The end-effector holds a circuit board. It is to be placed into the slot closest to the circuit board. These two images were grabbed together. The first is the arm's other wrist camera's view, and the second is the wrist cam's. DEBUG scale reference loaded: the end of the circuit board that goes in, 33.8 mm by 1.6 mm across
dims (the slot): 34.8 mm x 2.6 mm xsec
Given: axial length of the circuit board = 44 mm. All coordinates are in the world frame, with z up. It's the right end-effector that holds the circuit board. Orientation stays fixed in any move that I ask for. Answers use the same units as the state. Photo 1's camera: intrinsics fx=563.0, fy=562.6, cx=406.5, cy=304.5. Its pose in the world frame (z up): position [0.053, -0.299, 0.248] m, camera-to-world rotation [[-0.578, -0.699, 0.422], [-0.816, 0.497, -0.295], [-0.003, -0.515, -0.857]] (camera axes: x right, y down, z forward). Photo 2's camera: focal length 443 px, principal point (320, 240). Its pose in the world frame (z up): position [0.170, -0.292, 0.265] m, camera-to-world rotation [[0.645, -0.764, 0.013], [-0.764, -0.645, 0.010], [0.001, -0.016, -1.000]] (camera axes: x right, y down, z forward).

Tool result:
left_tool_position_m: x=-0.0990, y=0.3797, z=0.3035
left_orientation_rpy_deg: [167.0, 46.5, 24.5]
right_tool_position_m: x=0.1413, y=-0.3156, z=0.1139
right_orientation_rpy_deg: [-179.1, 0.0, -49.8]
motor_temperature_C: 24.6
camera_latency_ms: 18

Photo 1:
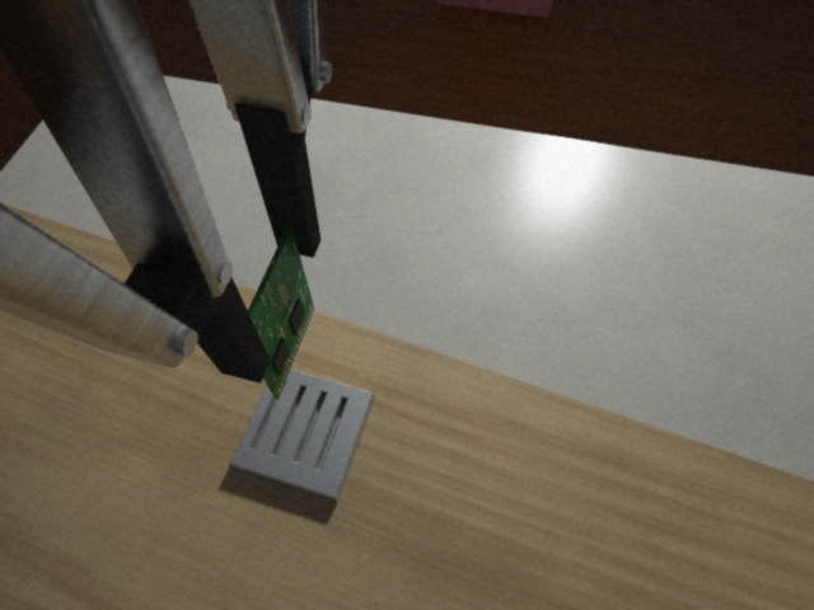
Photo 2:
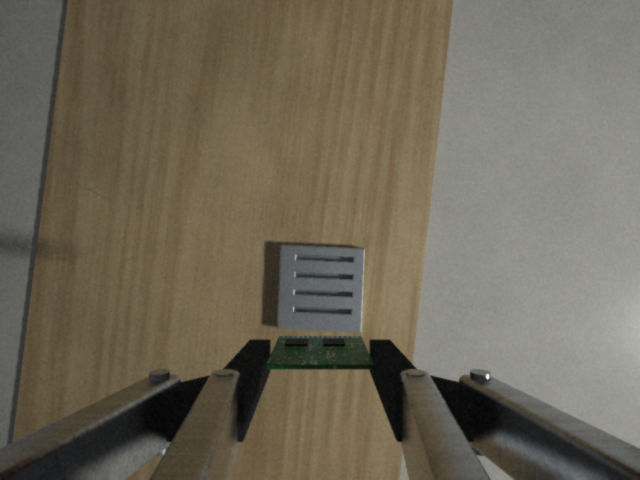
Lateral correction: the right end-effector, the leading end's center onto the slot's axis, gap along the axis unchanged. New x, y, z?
x=0.1413, y=-0.3176, z=0.1139

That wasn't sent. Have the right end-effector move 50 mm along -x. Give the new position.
x=0.0913, y=-0.3156, z=0.1139
